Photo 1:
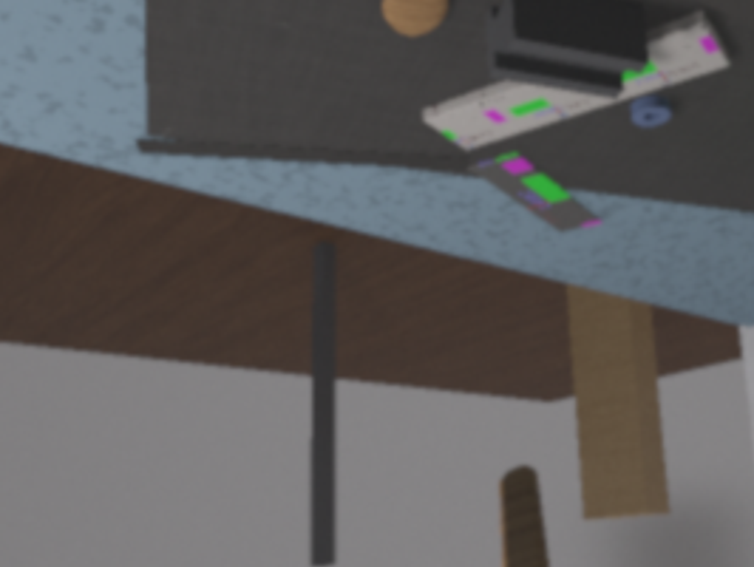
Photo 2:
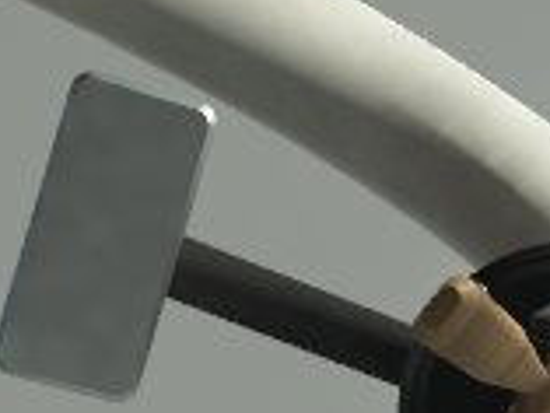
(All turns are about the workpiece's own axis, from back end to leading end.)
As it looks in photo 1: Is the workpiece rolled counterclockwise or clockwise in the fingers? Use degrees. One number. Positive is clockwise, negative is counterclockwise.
-26
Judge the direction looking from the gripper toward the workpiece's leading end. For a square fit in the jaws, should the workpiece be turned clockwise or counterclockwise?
Clockwise
